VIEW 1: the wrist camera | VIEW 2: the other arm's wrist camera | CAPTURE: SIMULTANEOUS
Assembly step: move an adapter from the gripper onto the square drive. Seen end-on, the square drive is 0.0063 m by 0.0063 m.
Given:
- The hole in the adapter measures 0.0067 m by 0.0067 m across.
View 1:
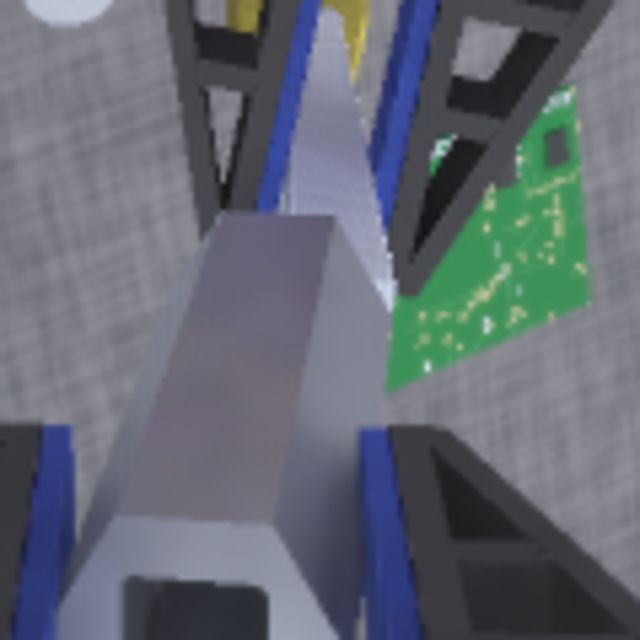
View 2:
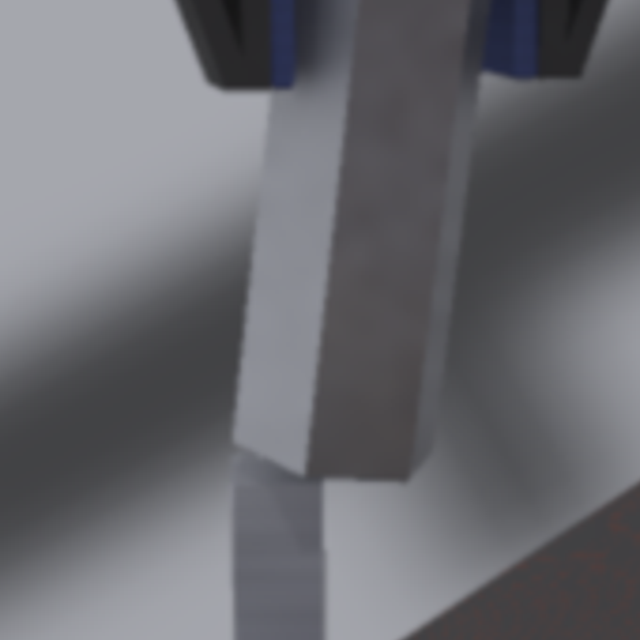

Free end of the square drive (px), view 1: (337, 321)
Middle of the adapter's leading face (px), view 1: (278, 308)
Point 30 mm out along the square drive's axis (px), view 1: (370, 566)
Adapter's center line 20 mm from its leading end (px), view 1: (244, 446)
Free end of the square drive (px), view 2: (276, 468)
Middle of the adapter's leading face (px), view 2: (333, 450)
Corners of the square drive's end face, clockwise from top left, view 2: (231, 454), (320, 453), (323, 484), (229, 484)
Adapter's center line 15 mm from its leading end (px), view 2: (358, 237)
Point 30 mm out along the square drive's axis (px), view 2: (268, 37)
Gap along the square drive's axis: 1.5 mm
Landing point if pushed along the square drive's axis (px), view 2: (333, 471)
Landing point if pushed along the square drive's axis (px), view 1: (277, 298)

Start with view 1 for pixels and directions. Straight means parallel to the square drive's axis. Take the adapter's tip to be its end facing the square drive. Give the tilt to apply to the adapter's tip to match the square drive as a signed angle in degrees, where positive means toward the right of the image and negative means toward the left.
-6.8°

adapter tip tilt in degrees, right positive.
6.8

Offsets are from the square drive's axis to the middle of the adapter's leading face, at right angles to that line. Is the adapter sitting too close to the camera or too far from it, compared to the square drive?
Too close

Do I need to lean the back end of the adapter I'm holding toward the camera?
No.

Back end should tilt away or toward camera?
away

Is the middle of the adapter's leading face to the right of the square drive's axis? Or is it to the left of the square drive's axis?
Left

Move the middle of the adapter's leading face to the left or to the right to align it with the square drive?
Right

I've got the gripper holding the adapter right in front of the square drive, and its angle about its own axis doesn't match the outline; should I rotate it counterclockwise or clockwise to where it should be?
Rotate it 11.8° clockwise.

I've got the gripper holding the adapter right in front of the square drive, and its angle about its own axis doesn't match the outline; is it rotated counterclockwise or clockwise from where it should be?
It's rotated 11.8° counterclockwise from where it should be.

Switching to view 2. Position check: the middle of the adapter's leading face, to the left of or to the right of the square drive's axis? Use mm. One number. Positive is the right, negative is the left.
4.0

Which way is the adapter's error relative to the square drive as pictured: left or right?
Right
